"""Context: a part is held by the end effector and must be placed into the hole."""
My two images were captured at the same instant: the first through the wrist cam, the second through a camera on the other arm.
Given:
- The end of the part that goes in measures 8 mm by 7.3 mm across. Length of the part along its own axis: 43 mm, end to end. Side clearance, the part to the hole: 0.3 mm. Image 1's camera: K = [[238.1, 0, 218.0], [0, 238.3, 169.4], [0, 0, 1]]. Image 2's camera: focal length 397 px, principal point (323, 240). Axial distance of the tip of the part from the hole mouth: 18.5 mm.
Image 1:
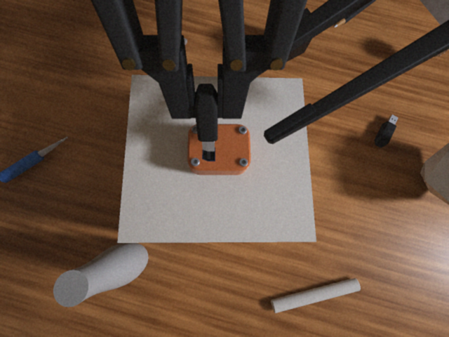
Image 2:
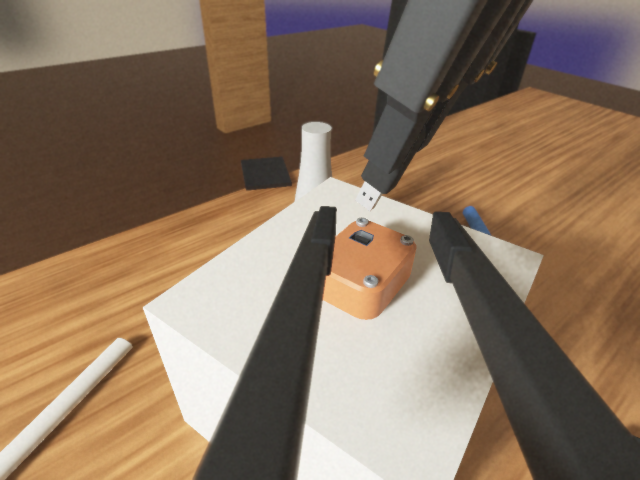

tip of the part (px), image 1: (208, 146)
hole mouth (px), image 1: (208, 154)
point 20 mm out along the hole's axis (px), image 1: (208, 145)
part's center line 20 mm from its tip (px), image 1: (207, 123)
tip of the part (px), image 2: (366, 202)
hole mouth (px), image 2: (362, 237)
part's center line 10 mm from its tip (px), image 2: (376, 185)
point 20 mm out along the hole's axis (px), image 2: (366, 199)
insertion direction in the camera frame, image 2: [-0.03, 0.79, 0.62]
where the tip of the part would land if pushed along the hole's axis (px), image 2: (362, 237)
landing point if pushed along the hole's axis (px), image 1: (208, 154)

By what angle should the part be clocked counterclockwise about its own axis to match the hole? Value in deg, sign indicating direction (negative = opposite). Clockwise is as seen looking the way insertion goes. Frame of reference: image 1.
0

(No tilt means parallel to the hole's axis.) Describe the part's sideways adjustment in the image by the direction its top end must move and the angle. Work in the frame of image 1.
Right, 2°

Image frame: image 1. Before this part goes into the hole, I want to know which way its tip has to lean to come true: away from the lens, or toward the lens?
Away from the lens
